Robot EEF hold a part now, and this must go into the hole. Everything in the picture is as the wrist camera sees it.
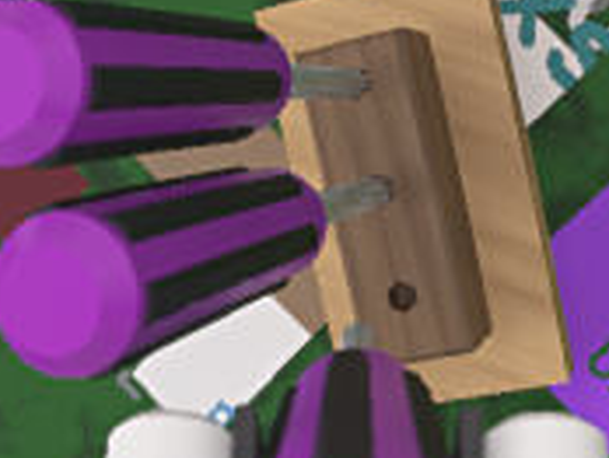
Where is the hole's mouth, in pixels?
(402, 297)

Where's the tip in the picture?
(358, 336)

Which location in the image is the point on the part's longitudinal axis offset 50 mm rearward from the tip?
(358, 381)

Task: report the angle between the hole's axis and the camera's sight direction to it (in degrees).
16°

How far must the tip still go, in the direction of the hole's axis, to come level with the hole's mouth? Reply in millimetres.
Unclear at this size: about 9 to 35 mm. A closer look would settle it.

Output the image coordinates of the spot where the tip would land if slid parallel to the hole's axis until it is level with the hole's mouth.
(396, 308)

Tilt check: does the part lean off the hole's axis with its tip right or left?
left

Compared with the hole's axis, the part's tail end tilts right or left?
right

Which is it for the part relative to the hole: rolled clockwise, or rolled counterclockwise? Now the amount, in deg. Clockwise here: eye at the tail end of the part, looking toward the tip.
Hard to tell from this view: somewhere between 17° clockwise and 11° counterclockwise. I'd look again from closer, or from another side.

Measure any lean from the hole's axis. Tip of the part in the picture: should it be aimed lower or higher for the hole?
higher
